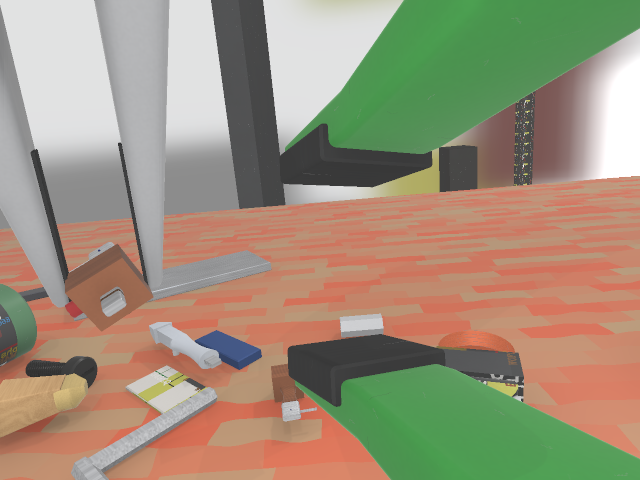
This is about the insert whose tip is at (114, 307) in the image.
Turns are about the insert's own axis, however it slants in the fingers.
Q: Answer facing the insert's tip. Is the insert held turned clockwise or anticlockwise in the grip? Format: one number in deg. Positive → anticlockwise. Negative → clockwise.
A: 23
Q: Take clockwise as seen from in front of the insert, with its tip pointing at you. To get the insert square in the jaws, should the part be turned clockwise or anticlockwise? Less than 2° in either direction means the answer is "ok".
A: clockwise
